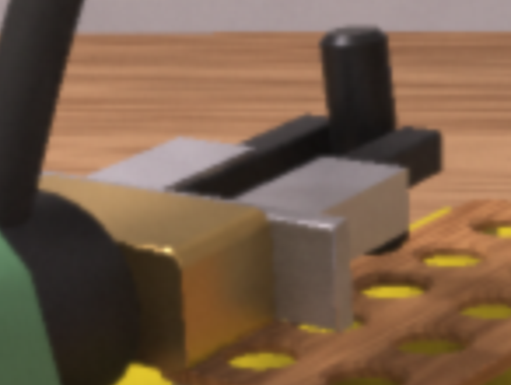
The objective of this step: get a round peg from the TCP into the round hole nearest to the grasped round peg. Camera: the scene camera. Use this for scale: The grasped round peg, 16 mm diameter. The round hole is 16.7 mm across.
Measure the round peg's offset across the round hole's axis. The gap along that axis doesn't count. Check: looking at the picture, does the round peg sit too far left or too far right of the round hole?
Too far left

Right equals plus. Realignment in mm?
4 mm

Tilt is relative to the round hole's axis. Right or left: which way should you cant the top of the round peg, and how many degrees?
Right, 4 degrees

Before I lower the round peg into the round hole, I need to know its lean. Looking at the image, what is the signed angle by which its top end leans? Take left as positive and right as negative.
4°

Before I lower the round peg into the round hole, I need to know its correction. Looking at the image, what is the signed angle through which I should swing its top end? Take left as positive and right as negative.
-4°
